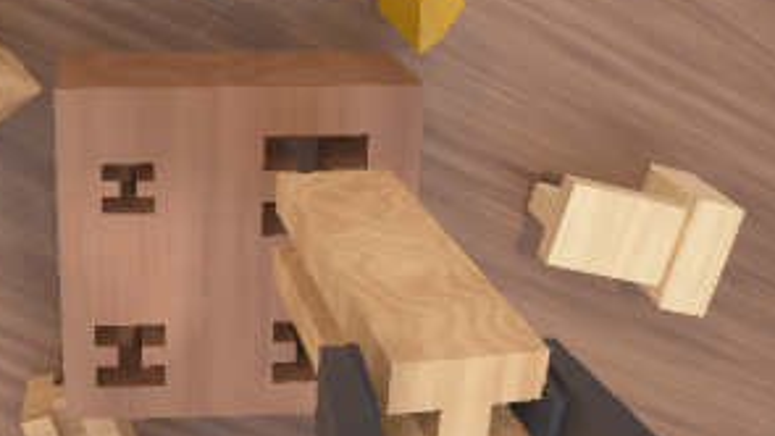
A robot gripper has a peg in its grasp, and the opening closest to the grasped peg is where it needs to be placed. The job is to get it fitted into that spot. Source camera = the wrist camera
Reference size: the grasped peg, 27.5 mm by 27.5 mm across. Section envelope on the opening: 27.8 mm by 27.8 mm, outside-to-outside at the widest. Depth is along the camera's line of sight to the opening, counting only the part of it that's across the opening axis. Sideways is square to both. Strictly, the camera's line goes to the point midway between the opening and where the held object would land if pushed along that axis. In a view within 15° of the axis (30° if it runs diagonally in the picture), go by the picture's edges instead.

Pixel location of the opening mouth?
(314, 185)
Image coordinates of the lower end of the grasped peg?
(331, 225)
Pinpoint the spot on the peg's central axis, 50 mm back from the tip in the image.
(389, 314)
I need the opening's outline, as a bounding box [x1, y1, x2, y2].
[261, 134, 368, 235]
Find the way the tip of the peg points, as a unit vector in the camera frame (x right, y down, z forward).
[-0.10, -0.24, 0.96]
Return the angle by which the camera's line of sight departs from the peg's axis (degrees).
25°
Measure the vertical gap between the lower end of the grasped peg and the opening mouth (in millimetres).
27.1 mm
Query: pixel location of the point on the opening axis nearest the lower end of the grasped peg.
(333, 222)
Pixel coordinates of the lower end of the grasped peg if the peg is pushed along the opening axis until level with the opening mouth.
(313, 188)
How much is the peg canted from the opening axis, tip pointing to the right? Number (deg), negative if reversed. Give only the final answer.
-3
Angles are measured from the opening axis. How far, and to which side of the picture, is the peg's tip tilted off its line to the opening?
3° to the left
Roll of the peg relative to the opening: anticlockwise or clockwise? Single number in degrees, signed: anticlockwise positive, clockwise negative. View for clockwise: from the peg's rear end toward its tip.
0
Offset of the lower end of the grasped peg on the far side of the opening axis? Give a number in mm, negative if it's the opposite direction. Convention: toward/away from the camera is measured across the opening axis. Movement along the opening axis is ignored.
0.6
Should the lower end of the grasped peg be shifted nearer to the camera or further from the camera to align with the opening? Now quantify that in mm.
nearer, 0.6 mm
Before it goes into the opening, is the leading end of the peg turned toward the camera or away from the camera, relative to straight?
toward
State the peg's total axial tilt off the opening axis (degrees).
3°
